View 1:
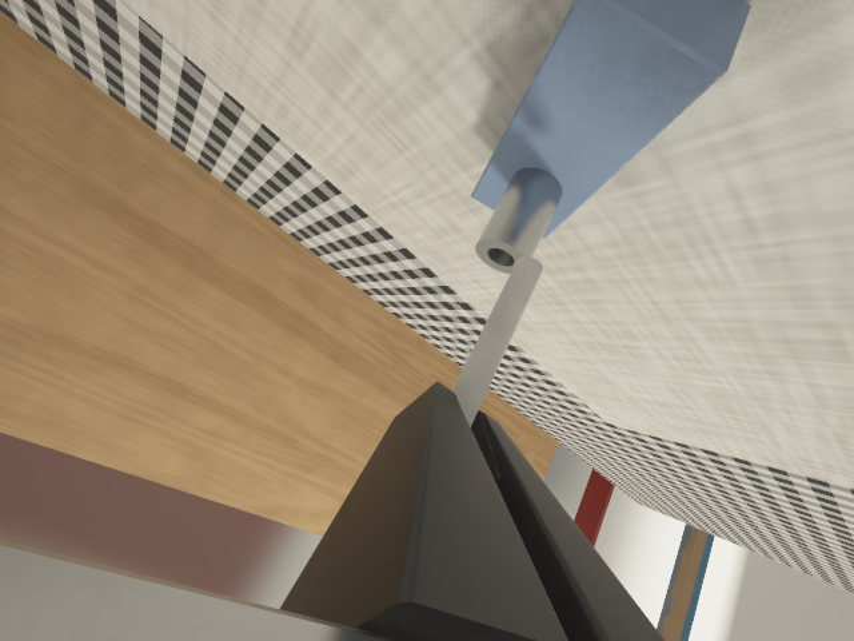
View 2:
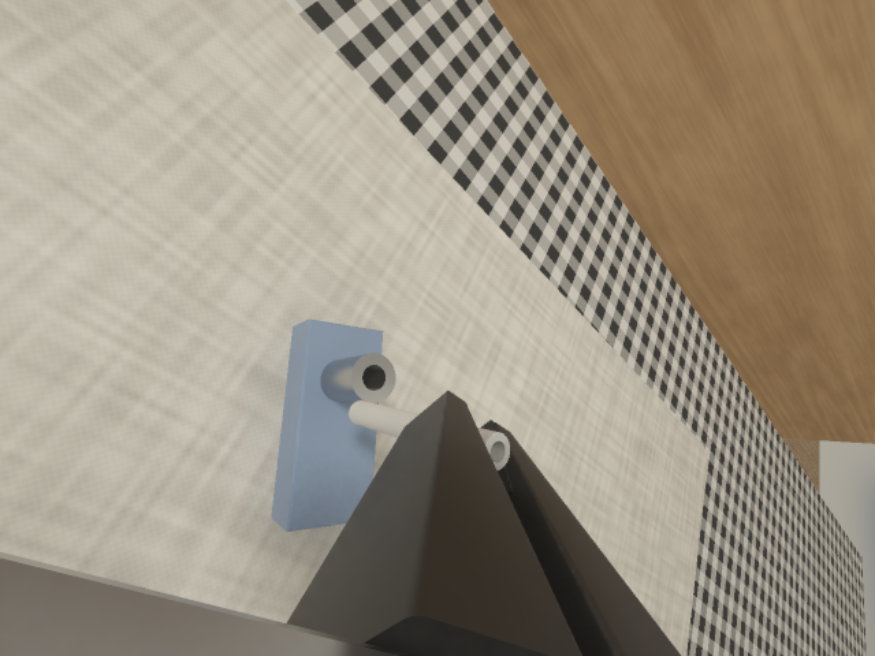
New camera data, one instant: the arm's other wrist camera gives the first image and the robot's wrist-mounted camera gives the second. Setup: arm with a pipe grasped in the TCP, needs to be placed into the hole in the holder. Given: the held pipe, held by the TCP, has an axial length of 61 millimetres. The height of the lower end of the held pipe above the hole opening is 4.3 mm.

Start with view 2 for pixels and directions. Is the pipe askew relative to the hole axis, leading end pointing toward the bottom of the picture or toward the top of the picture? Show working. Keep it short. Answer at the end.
Leading end at [359, 412]
50 mm back along its center line: [462, 441]
If it were straight, that would be at [460, 418]
The difference has a component of 23.2 px toward the bottom of the picture
At about 4.74 px/mm, that's 23.2 / 4.74 = 4.9 mm
Its rear end leans asin(4.9 / 50) = 6° that way, so its leading end points toward the top of the picture
Answer: Up
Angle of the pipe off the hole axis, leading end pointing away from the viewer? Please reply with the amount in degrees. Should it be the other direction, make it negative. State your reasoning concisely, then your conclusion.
Leading end at [359, 412]
50 mm back along its center line: [462, 441]
If it were straight, that would be at [460, 418]
The difference has a component of 2.7 px away from the viewer
At about 3.58 px/mm, that's 2.7 / 3.58 = 0.8 mm
Its rear end leans asin(0.8 / 50) = 1° that way, so its leading end points toward the viewer
Answer: -1
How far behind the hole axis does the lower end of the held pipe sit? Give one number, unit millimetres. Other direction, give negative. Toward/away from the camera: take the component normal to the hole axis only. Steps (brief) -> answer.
View 2: leading end at [359, 412], hole at [374, 377]
View 1: leading end at [530, 265], hole at [500, 257]
Let g be the gap along the axis, d the offset away from view 2's camera, and s the offset downward in view 2
s ≈ 11.1 mm
In view 2 it looks -5.3 mm out along the axis: 0.46 g + 0.88 d - 0.08 s = -5.3
In view 1 it looks -1.4 mm out along the axis: 0.87 g - 0.04 d - 0.49 s = -1.4
Solving: g = 4.3 mm, d = -7.3 mm
Answer: -7.3
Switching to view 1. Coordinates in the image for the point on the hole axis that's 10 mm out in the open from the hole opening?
[486, 284]
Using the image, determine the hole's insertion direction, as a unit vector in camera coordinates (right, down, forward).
[0.46, -0.84, 0.28]
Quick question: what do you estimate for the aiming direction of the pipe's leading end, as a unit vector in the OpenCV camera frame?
[0.46, -0.80, 0.38]
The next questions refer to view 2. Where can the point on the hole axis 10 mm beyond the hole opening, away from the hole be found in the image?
[388, 376]
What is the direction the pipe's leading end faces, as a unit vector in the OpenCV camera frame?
[-0.60, 0.04, 0.80]
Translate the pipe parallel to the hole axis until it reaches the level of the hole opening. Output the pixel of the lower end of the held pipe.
[353, 411]
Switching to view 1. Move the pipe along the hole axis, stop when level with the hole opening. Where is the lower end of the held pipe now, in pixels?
[536, 253]
